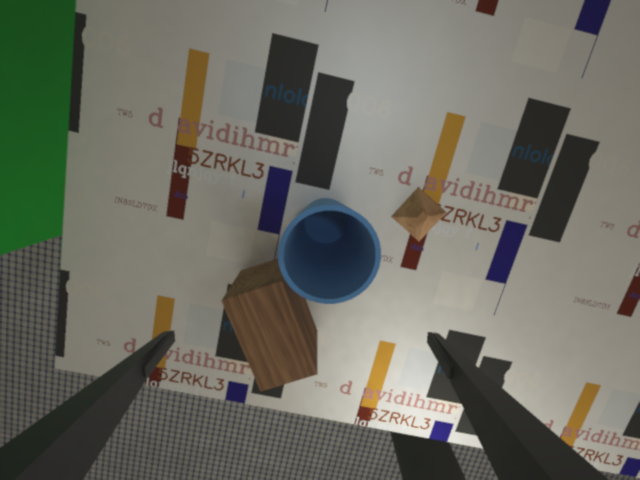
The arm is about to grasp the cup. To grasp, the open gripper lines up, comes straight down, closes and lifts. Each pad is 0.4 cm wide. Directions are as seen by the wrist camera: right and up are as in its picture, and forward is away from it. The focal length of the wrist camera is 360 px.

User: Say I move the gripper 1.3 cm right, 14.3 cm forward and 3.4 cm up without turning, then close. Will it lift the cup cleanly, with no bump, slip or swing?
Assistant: Yes

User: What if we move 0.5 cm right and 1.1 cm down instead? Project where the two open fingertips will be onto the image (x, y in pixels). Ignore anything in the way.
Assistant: (188, 366) and (439, 367)

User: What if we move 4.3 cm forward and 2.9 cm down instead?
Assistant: (210, 371) and (400, 372)

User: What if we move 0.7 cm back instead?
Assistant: (166, 341) and (433, 342)
